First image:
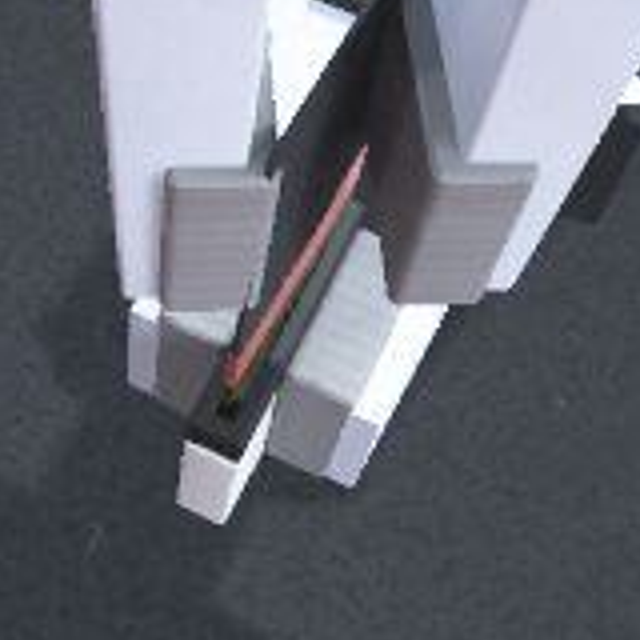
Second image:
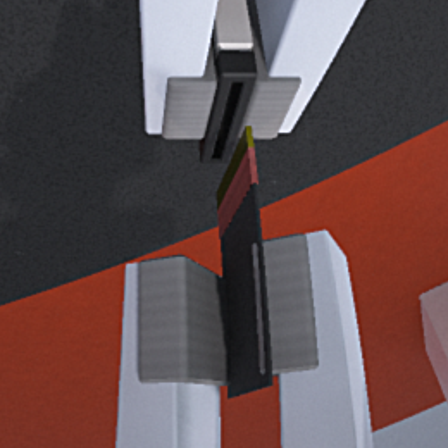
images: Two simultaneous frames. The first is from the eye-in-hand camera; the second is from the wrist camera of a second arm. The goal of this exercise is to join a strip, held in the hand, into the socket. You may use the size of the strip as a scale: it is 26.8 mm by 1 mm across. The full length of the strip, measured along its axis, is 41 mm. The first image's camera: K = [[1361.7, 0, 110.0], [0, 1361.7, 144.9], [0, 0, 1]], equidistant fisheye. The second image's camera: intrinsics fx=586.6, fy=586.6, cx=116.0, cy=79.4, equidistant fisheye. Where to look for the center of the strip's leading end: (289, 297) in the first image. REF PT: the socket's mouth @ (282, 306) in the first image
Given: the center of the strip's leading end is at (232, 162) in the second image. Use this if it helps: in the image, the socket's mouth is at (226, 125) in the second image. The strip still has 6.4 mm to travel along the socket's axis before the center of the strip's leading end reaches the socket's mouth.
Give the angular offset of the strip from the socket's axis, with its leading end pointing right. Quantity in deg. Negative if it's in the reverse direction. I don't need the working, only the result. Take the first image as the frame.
0.0

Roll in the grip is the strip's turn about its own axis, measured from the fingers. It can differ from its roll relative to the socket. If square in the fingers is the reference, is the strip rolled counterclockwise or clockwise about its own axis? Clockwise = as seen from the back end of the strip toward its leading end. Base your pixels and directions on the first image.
Clockwise

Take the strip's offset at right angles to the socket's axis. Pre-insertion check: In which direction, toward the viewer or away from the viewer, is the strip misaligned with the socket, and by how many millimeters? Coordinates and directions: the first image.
Toward the viewer, 2.4 mm

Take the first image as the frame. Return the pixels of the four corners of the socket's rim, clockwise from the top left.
(326, 203), (343, 210), (233, 419), (215, 411)

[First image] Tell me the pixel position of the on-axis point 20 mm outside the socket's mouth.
(307, 201)

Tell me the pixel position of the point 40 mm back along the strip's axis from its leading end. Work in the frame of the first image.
(351, 35)

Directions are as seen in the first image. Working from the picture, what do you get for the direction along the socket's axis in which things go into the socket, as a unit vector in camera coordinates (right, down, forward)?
[-0.01, 0.58, 0.82]

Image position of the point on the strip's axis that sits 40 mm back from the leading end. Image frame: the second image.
(247, 389)

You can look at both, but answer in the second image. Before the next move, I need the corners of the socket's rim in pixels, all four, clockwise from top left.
(232, 82), (244, 82), (220, 160), (211, 160)

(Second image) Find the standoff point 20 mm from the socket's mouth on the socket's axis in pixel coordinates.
(234, 229)

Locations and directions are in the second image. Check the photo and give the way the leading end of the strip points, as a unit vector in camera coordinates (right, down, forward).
[0.01, -0.83, 0.56]

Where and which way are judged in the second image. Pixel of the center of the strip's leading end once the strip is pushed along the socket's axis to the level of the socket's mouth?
(229, 131)

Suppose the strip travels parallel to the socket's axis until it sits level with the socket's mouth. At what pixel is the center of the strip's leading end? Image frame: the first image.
(281, 327)
